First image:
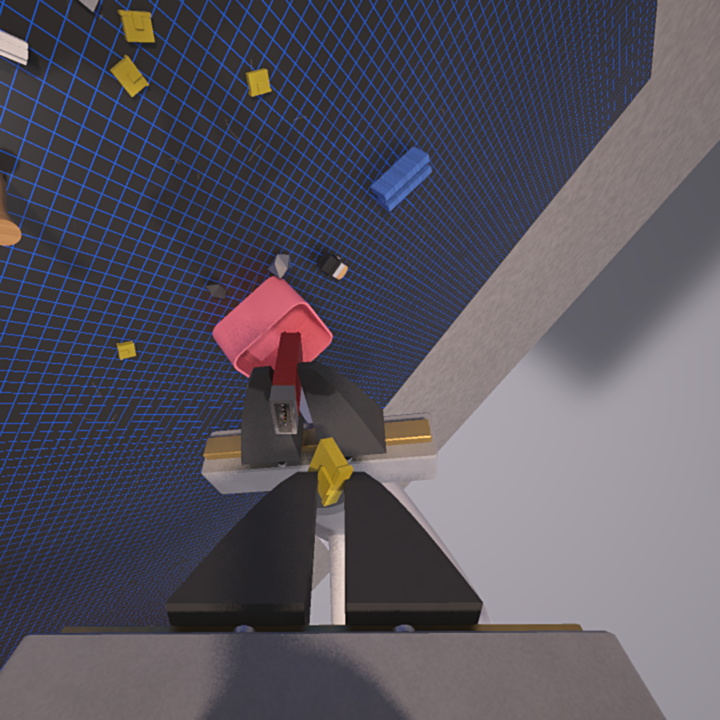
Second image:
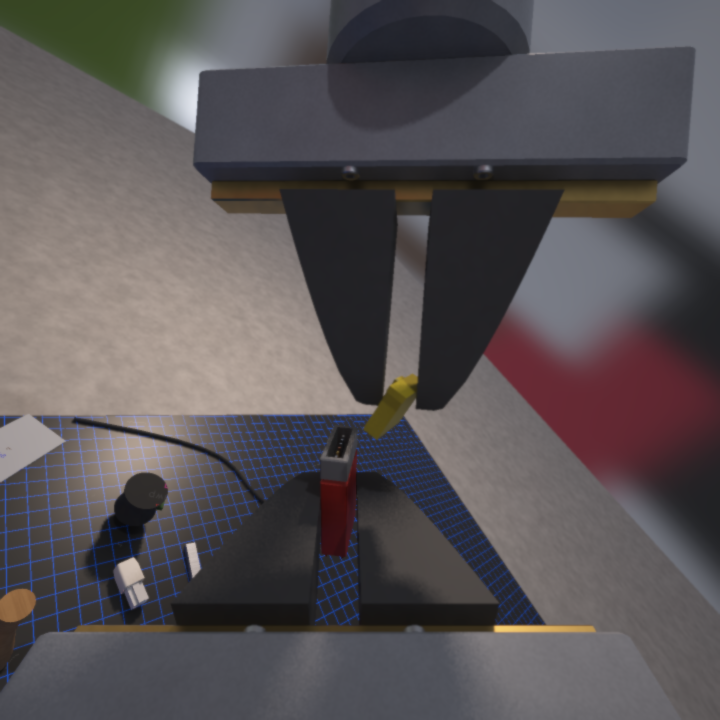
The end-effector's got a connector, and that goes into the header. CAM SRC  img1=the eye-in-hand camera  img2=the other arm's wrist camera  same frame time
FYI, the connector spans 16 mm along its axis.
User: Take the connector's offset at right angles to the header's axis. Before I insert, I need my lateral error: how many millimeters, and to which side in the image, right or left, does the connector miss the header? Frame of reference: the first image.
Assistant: 14.6 mm, right
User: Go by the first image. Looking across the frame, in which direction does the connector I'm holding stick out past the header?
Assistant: To the right.
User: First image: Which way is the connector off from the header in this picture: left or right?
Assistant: right
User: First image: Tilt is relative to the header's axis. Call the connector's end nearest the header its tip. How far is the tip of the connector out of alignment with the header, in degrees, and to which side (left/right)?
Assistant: 27 degrees, left
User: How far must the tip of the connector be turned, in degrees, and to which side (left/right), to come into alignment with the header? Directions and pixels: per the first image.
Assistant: 27 degrees, right
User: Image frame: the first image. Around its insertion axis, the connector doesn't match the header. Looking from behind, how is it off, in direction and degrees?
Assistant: Clockwise by 20°
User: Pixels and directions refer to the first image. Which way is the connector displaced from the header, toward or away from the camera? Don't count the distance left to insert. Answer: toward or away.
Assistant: away
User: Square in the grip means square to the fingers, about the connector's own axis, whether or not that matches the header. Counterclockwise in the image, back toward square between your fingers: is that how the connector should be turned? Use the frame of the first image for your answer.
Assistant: Yes
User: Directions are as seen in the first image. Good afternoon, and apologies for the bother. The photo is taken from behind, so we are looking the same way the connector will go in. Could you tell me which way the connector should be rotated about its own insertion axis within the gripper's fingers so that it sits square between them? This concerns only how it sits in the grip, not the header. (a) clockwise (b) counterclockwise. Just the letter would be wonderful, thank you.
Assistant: b
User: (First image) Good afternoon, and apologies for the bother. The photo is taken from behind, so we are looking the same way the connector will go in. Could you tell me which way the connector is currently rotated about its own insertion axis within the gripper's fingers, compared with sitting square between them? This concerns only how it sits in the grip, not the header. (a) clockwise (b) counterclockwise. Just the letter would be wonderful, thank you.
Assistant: a
